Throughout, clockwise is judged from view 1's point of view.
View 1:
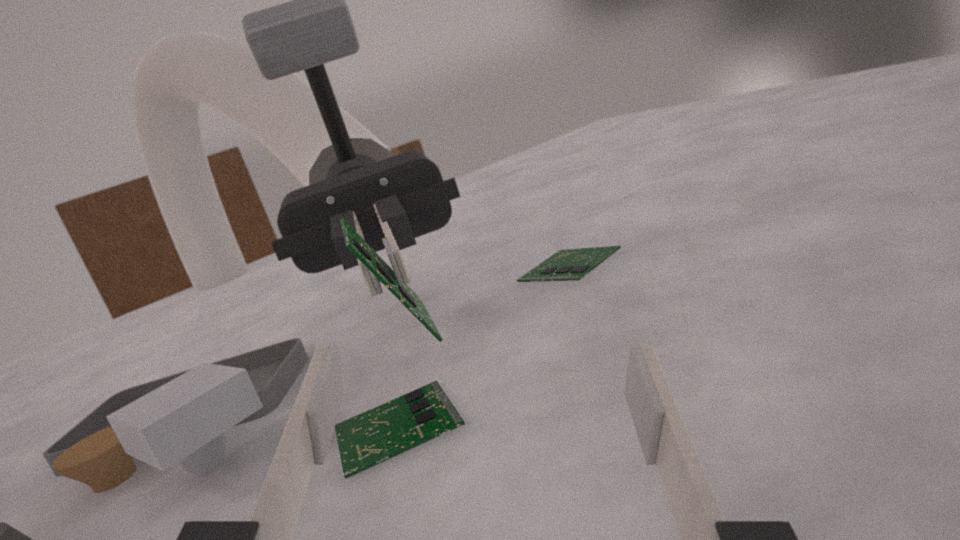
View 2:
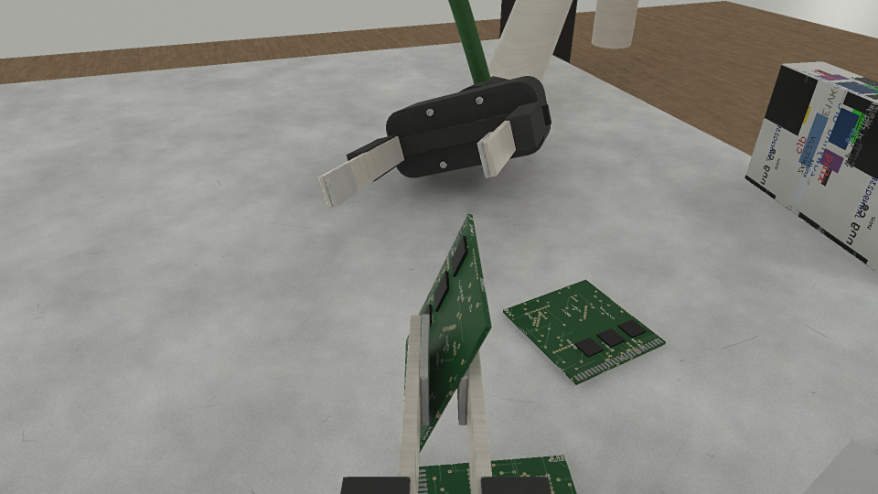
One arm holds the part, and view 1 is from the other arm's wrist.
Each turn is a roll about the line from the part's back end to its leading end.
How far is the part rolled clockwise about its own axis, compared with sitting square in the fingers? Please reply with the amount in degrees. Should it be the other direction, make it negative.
-22
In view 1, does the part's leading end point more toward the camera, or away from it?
toward
